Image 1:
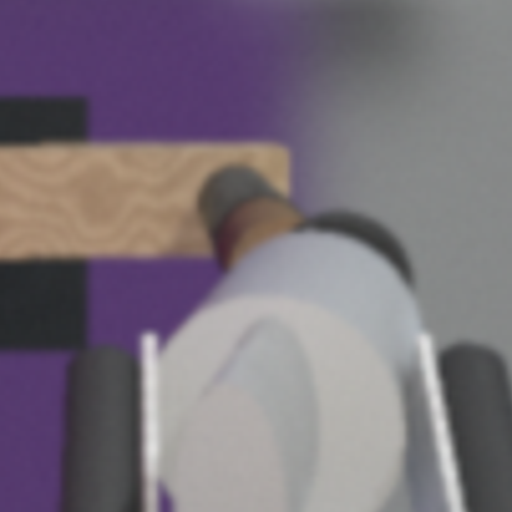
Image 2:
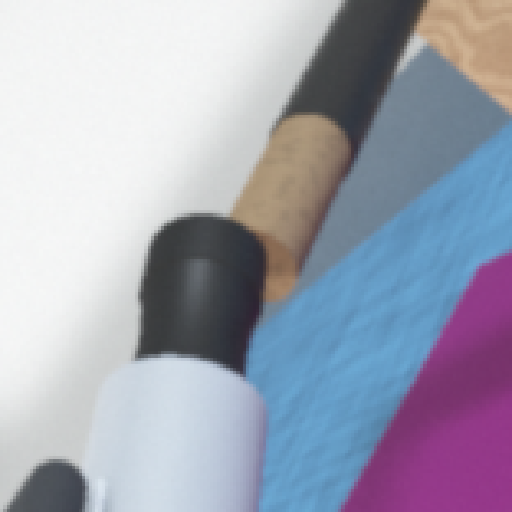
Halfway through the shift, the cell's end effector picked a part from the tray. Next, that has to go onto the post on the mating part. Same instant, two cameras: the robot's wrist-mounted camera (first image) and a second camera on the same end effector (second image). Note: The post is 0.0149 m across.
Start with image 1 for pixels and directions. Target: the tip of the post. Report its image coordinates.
(284, 273)
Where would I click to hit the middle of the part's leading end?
(341, 280)
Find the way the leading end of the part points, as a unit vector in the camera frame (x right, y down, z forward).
[0.24, -0.05, 0.97]
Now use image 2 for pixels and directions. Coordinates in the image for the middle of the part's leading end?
(207, 259)
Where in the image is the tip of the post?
(252, 266)
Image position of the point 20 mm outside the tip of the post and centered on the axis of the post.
(210, 351)
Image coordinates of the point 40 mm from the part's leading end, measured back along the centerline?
(172, 470)
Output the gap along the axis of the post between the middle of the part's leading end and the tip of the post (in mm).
5.2 mm
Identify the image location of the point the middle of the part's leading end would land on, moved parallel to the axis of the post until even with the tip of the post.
(218, 238)
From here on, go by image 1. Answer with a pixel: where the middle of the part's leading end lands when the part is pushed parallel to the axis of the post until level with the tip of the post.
(336, 275)
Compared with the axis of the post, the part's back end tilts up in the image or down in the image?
Down
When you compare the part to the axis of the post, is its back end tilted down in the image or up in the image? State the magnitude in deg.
Down, 4 degrees
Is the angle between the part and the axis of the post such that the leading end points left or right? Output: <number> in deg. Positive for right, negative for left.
13
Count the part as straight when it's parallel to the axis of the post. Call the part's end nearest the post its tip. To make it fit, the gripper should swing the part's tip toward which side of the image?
Left
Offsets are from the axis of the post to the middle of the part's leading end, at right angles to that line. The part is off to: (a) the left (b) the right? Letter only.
b
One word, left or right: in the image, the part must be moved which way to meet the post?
left
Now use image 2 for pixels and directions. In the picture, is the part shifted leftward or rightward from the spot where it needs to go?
It's shifted leftward.
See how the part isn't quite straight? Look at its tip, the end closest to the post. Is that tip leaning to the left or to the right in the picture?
Left
